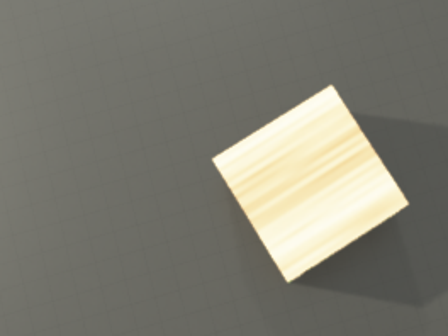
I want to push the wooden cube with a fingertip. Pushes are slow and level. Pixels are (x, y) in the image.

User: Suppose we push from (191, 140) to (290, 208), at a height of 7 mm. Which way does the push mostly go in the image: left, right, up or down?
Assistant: right

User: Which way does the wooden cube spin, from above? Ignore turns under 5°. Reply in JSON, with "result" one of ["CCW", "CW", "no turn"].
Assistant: {"result": "CCW"}
